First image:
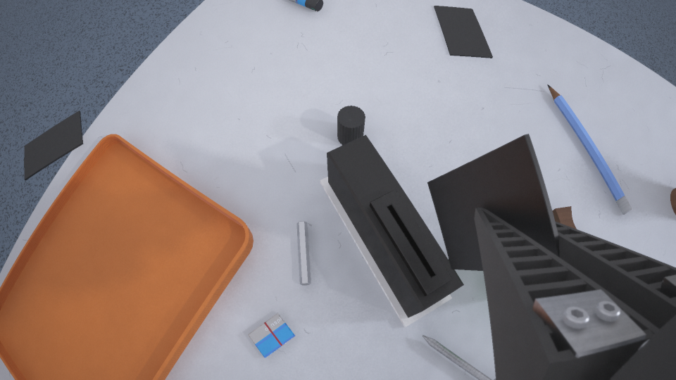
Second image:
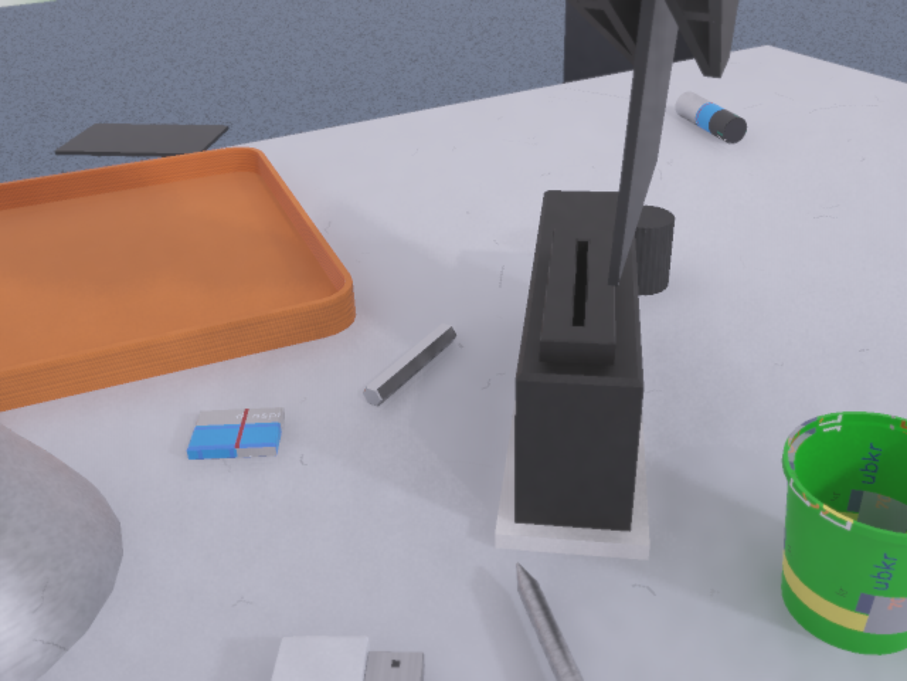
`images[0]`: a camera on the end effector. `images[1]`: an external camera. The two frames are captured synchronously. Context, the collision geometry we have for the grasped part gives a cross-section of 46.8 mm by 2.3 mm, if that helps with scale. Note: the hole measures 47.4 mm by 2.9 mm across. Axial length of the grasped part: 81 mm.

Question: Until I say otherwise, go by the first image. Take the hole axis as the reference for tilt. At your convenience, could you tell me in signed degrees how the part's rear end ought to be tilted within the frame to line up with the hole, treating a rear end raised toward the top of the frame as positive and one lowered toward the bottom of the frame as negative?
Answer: +15°
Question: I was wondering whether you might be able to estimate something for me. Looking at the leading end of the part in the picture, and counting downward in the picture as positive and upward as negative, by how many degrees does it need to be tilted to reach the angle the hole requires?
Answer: +15°
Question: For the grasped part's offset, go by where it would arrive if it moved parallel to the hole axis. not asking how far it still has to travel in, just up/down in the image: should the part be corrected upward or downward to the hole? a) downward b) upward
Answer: a
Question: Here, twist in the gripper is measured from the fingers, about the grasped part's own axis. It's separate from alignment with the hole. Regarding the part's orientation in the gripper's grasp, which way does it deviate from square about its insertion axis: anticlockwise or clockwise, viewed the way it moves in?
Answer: Anticlockwise
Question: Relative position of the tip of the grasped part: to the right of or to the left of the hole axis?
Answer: Right
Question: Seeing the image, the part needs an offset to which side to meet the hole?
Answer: The left
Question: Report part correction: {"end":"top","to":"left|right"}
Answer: {"end":"top","to":"left"}
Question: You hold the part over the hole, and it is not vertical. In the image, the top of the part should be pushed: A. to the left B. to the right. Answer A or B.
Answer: A
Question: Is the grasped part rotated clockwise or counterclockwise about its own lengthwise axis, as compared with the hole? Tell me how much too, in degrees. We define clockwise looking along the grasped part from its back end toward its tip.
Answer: 12° clockwise
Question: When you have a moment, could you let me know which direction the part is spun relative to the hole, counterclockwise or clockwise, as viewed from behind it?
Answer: Clockwise
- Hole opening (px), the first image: (411, 239)
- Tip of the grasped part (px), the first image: (441, 225)
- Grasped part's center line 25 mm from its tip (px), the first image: (465, 220)
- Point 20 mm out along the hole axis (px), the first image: (418, 228)
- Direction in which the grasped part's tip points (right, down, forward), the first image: [-0.17, 0.17, 0.97]
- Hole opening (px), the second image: (580, 278)
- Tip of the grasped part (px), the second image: (633, 219)
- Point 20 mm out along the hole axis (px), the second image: (584, 206)
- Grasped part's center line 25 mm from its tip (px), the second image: (646, 132)
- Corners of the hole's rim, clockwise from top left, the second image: (577, 239), (588, 239), (584, 325), (572, 325)
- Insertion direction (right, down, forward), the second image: [0.03, 0.86, 0.52]
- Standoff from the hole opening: 18.8 mm
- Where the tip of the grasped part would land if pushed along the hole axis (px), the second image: (628, 288)
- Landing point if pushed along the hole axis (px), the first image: (432, 236)
